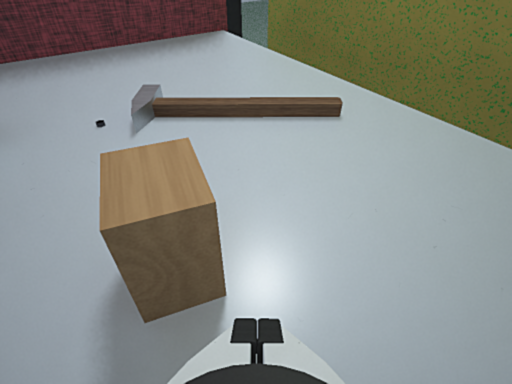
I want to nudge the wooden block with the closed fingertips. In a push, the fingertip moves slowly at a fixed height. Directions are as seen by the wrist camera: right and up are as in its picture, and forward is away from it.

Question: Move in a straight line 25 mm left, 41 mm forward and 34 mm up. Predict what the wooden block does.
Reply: It slides, and turns counterclockwise by about 15° (seen from above).

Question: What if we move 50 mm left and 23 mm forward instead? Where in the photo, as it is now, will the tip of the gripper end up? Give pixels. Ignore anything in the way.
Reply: (164, 319)

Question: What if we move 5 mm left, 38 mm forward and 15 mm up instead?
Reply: (248, 283)

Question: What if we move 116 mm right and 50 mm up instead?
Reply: (506, 231)

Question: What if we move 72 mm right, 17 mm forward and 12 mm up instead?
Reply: (395, 300)
